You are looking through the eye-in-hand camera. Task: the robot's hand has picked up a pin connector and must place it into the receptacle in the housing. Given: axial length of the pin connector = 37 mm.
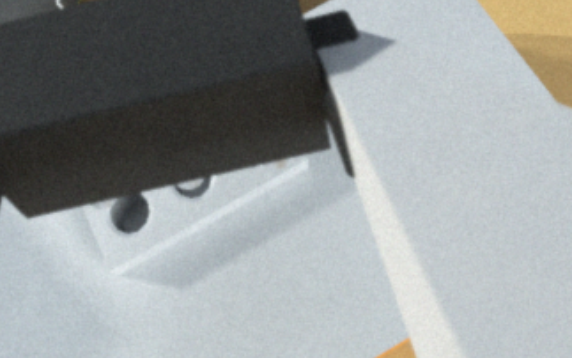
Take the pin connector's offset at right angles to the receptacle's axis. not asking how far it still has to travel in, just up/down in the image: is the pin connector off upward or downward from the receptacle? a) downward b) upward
a
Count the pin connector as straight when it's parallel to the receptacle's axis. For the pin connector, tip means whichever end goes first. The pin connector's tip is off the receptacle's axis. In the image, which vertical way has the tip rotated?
Down
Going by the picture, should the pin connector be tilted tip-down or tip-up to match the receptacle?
tip-up
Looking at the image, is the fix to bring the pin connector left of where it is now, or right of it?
The fix is to bring it left.
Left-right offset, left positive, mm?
-3.3 mm
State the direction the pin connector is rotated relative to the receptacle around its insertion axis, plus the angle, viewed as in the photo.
clockwise, 16°
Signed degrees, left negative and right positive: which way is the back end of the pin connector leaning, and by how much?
-4°
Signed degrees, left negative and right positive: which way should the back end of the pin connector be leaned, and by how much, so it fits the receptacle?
+4°
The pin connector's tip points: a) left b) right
b
